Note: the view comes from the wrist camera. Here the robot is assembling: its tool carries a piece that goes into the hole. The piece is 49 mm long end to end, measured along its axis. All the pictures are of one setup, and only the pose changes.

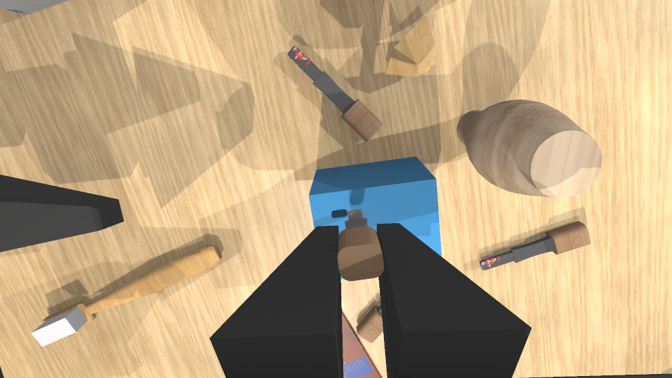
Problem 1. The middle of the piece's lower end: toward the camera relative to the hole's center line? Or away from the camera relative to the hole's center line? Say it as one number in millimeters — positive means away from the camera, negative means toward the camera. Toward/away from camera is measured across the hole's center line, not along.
-1.4
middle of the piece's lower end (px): (355, 212)
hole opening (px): (339, 213)
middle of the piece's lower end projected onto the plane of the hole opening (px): (354, 209)
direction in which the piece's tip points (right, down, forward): [0.02, -0.18, 0.98]
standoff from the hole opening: 2.7 mm

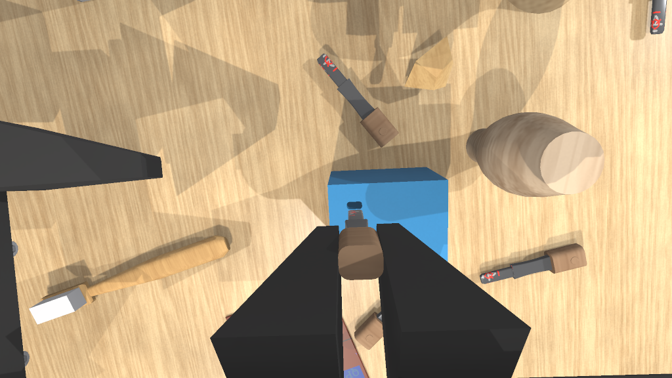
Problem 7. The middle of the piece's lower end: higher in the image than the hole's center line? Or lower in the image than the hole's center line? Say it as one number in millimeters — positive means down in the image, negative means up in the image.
0.0
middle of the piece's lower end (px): (355, 212)
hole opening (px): (354, 205)
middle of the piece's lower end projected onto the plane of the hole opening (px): (354, 205)
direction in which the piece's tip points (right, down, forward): [0.02, -0.18, 0.98]
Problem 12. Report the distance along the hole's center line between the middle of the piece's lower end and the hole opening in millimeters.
Unclear when looking along the axis: about 1 to 17 mm. A side view would help.

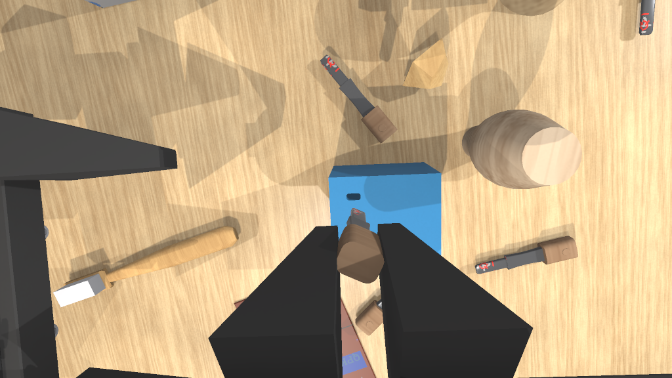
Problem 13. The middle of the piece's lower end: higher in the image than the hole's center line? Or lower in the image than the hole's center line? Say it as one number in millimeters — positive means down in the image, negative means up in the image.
1.0
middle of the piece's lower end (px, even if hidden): (357, 212)
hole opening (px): (353, 196)
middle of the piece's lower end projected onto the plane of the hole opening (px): (357, 199)
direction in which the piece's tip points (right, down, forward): [0.05, -0.18, 0.98]
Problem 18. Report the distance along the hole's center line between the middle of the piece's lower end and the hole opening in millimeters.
Unclear when looking along the axis: about 11 to 28 mm. A side view would help.
